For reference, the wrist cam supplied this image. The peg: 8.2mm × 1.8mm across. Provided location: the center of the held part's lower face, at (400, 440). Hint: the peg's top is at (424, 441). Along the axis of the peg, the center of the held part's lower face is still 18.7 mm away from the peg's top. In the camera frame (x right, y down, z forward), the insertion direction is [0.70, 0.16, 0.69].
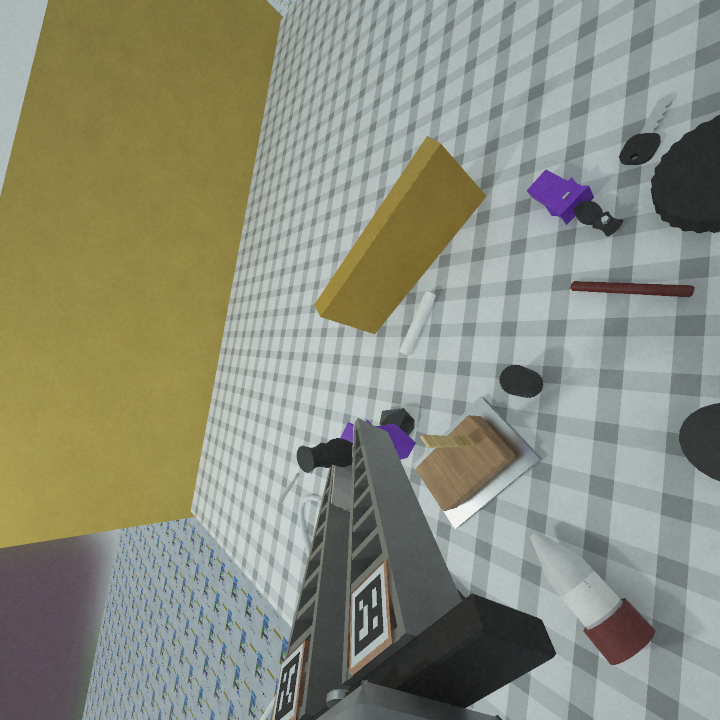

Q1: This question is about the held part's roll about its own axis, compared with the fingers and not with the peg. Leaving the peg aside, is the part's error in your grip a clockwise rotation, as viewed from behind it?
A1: No

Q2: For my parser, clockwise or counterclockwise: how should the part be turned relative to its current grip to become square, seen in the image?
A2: clockwise

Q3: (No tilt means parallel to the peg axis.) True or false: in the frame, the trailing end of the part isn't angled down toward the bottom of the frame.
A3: False

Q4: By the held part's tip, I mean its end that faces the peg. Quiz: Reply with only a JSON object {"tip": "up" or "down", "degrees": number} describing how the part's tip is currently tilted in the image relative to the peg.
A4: {"tip": "up", "degrees": 6}

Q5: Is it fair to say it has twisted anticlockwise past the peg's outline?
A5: Yes

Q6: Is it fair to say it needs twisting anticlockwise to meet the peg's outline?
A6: No

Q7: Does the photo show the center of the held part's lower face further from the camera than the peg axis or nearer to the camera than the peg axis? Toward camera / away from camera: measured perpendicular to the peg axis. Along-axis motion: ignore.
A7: further

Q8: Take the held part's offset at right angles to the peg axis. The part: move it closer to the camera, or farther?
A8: Closer

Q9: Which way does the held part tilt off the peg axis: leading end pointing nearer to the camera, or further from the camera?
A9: further

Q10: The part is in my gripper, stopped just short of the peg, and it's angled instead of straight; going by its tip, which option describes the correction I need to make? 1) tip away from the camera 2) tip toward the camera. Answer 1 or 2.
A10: 2

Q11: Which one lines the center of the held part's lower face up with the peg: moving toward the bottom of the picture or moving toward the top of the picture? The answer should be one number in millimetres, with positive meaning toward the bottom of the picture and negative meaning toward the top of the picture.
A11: +1

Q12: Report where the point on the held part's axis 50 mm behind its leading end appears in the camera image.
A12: (337, 452)

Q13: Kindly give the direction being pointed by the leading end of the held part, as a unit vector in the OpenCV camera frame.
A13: [0.67, 0.07, 0.74]

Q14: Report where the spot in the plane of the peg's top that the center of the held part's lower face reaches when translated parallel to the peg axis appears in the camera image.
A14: (420, 440)
